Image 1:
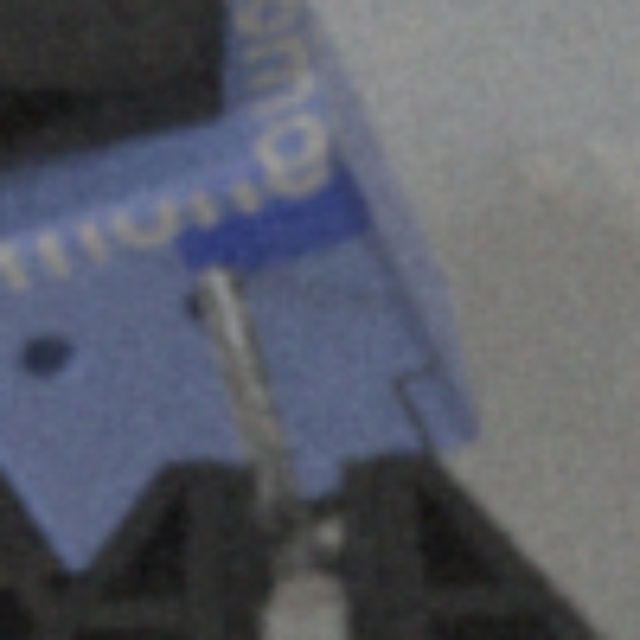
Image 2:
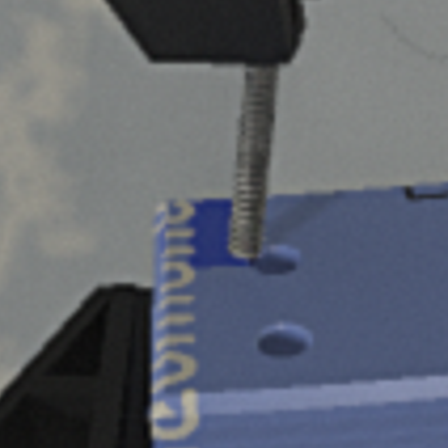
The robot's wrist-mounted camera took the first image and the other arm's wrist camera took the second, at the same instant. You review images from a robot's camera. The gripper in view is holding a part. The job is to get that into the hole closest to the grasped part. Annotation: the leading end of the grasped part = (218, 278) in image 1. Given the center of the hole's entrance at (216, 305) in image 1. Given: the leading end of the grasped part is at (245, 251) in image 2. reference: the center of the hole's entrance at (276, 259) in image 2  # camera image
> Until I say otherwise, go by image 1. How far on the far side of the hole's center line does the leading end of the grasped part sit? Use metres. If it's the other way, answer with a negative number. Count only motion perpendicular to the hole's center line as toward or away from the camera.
-0.0028
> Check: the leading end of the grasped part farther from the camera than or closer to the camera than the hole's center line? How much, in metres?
0.0028 m closer
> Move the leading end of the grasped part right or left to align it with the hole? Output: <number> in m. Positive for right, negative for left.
-0.0004
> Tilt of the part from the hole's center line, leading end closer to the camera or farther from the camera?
Closer
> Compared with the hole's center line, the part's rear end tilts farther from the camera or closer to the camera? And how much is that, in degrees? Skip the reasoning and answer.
7° farther
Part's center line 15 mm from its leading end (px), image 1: (268, 458)
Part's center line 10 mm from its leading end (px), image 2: (254, 148)
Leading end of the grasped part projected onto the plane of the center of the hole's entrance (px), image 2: (245, 254)
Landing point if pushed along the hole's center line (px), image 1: (218, 274)
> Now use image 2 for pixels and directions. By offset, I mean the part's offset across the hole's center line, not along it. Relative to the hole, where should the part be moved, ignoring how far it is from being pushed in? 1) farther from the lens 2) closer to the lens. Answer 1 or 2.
2
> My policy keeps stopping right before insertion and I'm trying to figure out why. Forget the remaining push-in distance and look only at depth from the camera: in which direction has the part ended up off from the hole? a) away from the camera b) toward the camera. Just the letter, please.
a
